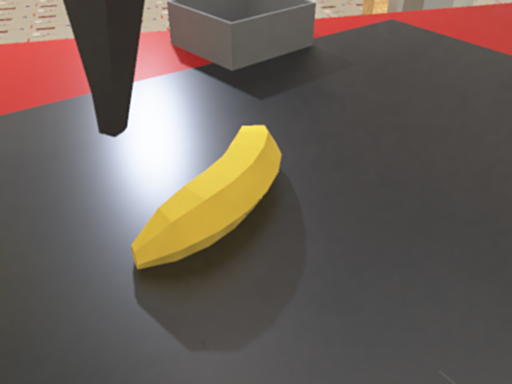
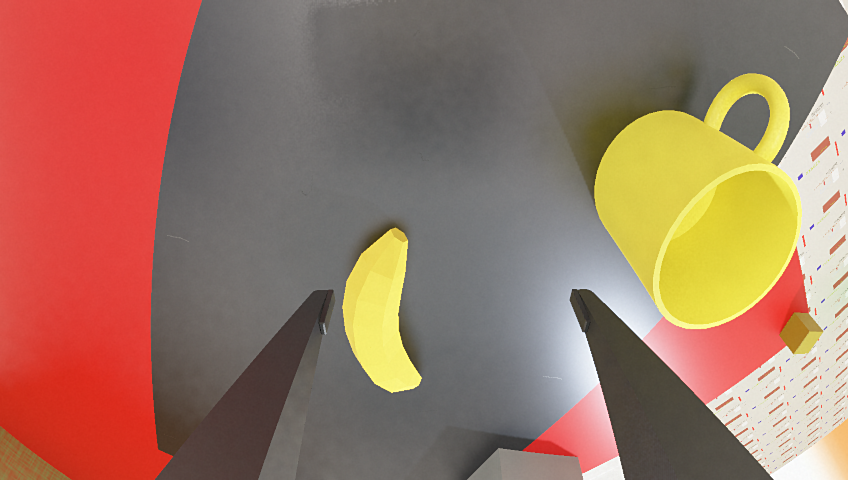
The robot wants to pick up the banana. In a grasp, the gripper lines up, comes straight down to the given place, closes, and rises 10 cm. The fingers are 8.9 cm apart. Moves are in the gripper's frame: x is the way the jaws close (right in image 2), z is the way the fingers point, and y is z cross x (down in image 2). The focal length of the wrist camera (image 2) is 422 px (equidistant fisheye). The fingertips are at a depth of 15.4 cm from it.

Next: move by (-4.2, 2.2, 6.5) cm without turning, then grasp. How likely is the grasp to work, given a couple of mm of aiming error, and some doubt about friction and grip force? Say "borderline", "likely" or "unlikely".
unlikely

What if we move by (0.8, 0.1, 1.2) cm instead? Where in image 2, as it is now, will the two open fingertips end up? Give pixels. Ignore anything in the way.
(360, 277) and (580, 276)

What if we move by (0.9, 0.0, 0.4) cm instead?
(359, 289) and (589, 287)
